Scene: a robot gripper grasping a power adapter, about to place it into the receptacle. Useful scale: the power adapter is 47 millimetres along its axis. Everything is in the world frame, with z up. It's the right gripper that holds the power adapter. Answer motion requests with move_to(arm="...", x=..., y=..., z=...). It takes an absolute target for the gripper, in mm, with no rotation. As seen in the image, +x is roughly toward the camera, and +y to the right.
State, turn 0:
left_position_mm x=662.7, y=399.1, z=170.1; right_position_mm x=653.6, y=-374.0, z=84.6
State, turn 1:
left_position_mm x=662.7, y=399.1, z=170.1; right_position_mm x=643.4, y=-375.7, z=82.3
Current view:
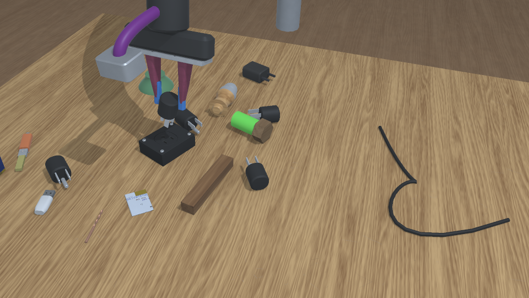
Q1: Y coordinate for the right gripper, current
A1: -375.7
